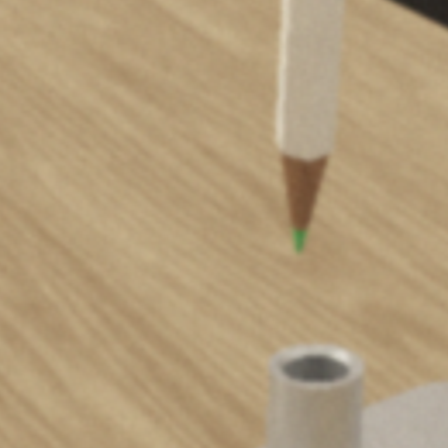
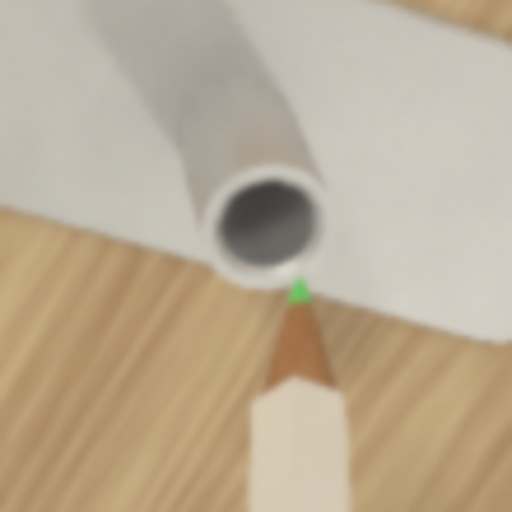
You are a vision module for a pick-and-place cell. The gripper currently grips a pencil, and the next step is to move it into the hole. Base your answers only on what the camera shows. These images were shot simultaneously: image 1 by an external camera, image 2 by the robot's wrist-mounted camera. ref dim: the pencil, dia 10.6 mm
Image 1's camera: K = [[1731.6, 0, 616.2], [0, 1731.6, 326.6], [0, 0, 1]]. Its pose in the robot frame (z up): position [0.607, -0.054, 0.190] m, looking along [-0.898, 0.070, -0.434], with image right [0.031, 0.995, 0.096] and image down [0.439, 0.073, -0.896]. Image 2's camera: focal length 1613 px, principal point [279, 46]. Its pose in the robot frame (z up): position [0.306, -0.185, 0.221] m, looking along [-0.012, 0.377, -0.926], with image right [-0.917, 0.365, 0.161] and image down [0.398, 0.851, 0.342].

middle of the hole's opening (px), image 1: [316, 365]
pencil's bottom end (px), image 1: [298, 252]
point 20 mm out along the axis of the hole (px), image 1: [318, 268]
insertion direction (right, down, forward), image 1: [-0.10, 0.90, 0.43]
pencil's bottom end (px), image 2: [300, 280]
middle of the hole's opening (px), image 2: [269, 228]
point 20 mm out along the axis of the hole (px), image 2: [295, 304]
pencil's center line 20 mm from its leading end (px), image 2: [300, 394]
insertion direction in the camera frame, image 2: [-0.16, -0.34, 0.93]
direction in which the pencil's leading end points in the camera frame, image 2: [0.01, -0.47, 0.88]
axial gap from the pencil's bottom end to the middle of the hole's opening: 22.2 mm
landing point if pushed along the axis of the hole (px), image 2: [270, 198]
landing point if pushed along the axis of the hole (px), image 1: [296, 359]
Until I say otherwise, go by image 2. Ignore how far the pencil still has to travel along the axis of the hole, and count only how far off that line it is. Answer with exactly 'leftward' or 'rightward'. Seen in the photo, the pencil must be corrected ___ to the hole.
leftward
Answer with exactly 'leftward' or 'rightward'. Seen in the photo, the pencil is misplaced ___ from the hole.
rightward
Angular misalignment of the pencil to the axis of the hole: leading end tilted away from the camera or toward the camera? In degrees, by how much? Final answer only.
toward, 4°
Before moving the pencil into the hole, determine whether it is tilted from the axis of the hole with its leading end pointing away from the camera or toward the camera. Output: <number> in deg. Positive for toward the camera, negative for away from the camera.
4
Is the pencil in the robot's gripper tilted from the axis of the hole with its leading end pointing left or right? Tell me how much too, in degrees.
right, 12°
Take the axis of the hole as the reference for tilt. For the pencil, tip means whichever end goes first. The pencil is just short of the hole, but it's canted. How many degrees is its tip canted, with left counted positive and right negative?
-12°
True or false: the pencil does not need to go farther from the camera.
False
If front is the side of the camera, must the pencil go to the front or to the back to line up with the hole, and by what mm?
To the back, 4.1 mm.
